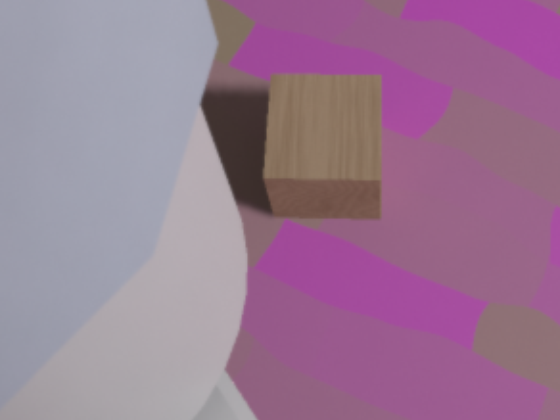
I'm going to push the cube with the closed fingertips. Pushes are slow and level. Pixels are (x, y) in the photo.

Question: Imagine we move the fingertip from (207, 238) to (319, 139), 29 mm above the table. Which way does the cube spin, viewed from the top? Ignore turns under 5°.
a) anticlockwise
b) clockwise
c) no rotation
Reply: c
